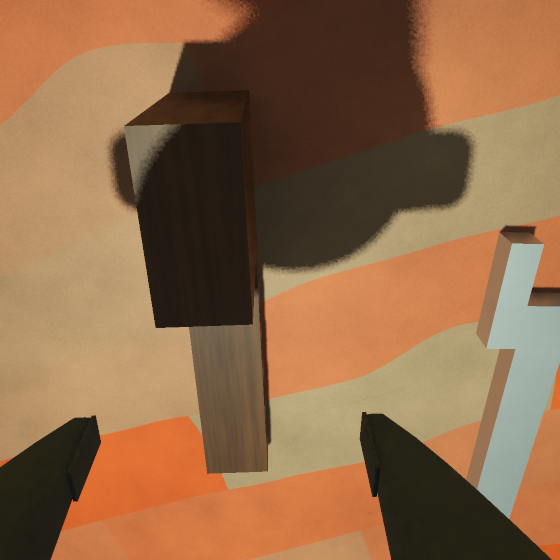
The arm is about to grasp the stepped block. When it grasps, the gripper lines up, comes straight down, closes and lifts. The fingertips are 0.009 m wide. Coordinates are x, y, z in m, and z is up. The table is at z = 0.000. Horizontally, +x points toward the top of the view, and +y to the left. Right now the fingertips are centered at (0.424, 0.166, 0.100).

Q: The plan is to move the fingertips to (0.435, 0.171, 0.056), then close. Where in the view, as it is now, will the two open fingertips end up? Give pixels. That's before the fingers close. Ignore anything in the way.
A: (115, 303) and (323, 301)

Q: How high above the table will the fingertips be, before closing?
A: 0.056 m

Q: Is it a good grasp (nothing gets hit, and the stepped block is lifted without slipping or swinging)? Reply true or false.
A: true
